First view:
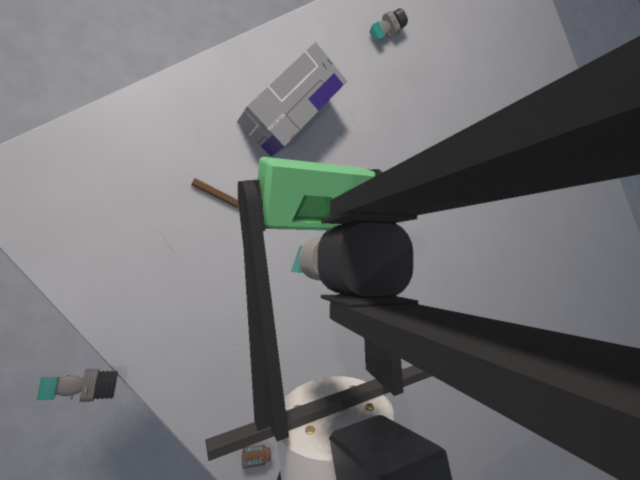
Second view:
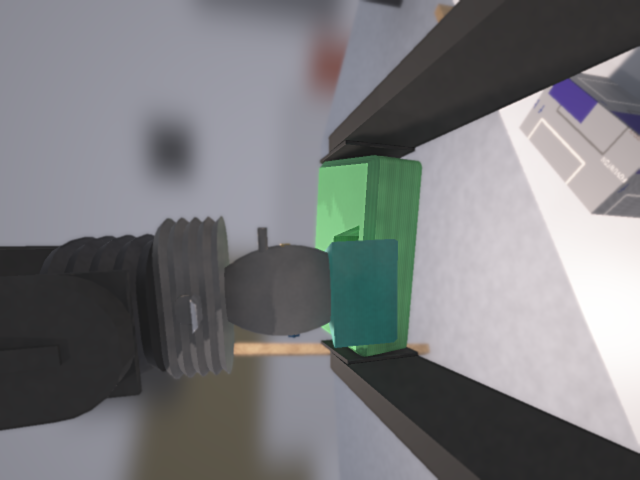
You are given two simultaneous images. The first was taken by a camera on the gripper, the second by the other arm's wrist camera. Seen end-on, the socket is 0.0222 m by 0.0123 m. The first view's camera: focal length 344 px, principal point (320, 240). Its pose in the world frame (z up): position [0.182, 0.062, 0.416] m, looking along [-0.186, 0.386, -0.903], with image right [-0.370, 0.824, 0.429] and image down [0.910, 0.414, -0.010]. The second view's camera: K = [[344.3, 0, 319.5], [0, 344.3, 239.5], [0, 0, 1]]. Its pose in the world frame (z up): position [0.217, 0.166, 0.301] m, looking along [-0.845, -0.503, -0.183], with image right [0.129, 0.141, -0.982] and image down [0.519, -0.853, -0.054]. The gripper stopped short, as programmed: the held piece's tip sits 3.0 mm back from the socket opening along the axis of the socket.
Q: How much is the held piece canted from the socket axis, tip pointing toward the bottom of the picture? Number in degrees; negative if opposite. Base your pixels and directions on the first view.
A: 21
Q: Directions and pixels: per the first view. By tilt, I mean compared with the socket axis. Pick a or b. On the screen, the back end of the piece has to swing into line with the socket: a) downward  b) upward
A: a
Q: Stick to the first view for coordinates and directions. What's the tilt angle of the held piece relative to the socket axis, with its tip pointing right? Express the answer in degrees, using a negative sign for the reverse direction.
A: 2
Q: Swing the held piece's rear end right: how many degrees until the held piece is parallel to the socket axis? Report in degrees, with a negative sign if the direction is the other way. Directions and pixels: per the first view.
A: 2
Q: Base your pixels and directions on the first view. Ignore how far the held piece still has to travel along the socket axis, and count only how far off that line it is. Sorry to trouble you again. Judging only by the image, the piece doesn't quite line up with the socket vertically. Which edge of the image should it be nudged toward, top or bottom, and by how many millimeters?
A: Top, 22.0 mm
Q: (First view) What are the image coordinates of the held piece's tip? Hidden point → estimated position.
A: (312, 258)
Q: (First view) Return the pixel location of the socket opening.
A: (316, 209)
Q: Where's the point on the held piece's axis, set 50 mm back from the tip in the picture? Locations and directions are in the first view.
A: (360, 259)
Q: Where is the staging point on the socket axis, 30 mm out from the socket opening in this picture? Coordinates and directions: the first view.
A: (346, 228)
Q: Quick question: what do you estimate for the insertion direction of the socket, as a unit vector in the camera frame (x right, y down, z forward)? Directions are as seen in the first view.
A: [-0.38, -0.31, 0.87]
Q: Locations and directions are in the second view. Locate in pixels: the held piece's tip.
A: (388, 283)
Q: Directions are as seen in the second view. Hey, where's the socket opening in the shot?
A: (344, 263)
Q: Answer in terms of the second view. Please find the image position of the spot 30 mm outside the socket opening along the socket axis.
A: (235, 269)
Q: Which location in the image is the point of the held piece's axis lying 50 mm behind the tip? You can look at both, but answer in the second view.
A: (141, 300)
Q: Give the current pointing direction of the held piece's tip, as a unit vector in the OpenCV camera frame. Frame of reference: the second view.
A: [0.99, -0.05, 0.13]
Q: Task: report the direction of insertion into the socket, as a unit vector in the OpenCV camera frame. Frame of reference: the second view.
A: [0.88, -0.02, 0.48]
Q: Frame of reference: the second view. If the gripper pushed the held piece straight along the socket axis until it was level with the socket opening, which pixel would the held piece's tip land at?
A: (399, 282)
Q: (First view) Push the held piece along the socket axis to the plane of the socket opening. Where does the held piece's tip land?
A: (310, 256)
